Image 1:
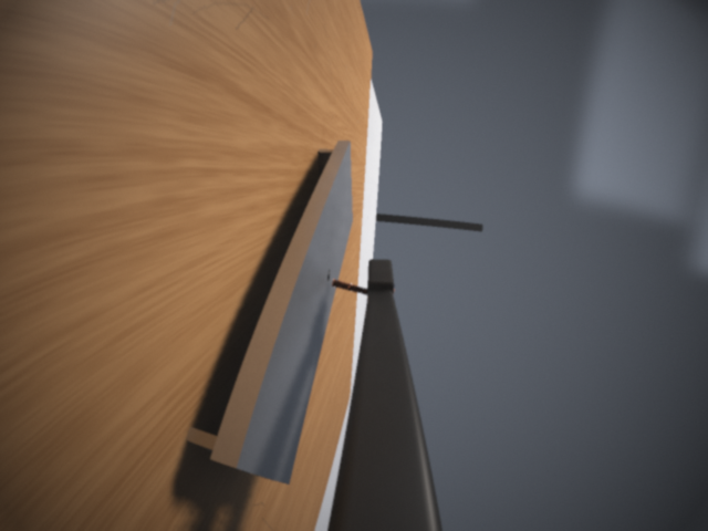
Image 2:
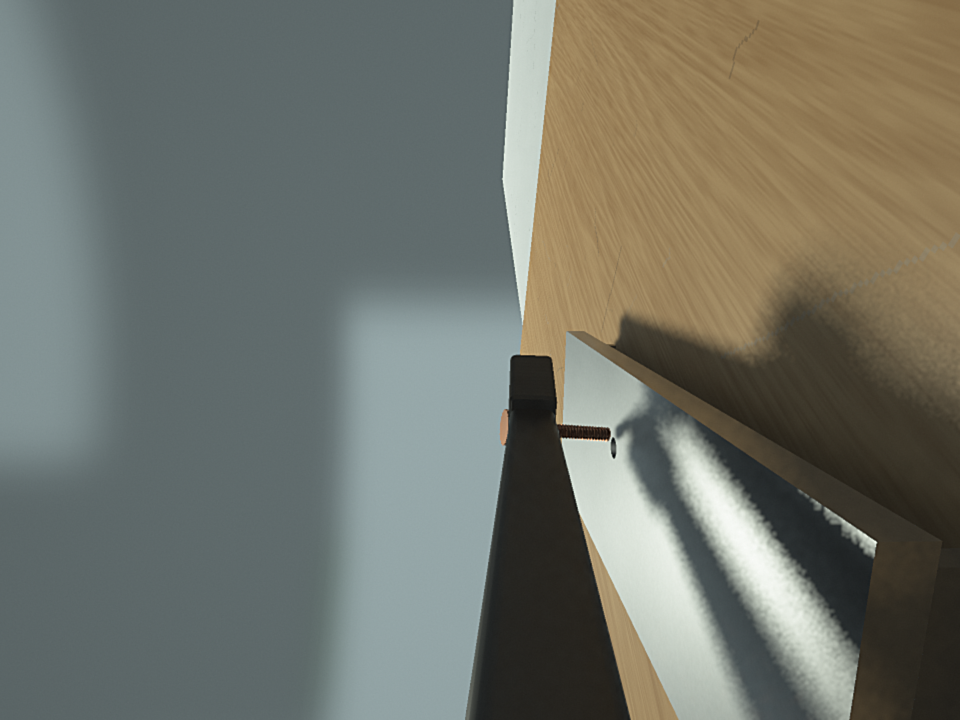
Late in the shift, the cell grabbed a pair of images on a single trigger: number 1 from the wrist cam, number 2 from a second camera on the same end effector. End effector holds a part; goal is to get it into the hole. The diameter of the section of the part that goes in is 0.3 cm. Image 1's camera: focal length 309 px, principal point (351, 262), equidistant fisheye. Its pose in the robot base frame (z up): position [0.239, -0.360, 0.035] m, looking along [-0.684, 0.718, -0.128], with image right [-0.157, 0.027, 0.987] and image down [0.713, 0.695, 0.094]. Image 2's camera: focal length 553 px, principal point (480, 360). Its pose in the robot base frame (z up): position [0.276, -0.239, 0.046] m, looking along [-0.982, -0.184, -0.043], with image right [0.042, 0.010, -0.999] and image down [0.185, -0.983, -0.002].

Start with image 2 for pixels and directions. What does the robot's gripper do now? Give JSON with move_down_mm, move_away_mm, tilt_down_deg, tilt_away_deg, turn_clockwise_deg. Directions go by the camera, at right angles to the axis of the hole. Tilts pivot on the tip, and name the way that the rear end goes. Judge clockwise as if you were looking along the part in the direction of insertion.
{"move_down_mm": 2.8, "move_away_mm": 1.4, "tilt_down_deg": 4, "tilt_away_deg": 8, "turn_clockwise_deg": 0}
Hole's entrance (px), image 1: (328, 275)
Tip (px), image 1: (332, 282)
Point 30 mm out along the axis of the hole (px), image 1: (413, 284)
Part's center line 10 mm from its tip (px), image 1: (359, 289)
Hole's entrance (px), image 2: (613, 447)
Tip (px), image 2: (608, 434)
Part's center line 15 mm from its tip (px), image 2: (537, 429)
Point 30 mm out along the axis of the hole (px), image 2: (468, 448)
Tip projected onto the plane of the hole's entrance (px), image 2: (614, 434)
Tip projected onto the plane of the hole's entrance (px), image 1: (329, 282)
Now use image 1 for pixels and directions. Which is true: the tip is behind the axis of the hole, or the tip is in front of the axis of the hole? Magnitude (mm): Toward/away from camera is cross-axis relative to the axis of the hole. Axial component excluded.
2 mm behind
